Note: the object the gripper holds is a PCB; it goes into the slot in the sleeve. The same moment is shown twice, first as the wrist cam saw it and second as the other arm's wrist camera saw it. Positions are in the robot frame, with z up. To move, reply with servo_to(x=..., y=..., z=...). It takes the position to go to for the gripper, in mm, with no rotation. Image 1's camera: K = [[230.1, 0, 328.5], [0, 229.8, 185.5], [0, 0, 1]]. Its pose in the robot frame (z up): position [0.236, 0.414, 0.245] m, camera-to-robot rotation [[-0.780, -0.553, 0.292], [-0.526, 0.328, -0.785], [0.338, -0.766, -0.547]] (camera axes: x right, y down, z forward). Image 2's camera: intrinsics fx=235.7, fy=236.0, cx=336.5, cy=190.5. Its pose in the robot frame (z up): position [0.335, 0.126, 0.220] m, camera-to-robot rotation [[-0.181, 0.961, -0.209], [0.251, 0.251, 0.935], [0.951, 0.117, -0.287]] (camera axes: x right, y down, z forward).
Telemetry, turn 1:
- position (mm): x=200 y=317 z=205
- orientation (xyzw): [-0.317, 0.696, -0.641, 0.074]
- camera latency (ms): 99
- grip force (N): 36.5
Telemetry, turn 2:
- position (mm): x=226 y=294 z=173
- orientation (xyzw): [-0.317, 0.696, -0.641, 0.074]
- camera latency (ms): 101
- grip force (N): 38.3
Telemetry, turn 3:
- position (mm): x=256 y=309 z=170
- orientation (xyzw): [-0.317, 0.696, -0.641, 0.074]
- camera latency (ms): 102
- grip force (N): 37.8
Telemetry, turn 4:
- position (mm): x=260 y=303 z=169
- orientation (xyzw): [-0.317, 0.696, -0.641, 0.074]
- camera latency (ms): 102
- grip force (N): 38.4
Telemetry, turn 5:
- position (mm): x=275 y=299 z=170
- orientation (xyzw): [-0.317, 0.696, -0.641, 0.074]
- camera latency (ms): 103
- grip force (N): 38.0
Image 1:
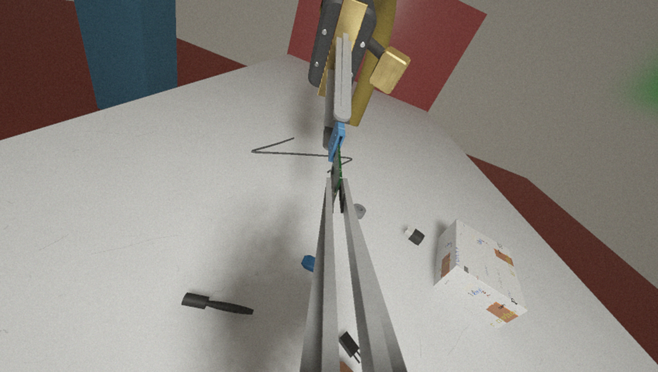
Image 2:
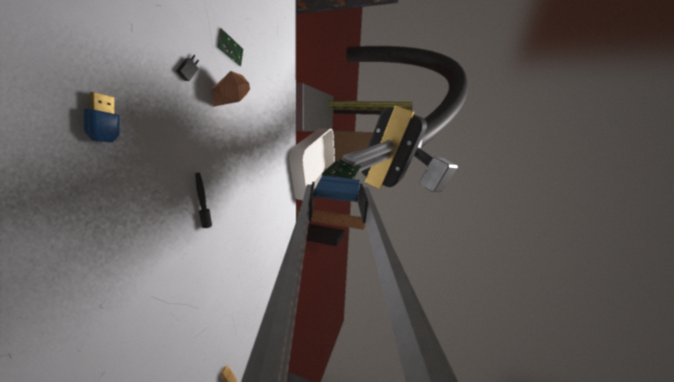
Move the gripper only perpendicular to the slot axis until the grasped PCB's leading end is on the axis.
servo_to(x=275, y=300, z=173)

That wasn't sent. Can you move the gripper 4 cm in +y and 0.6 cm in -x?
servo_to(x=269, y=339, z=170)
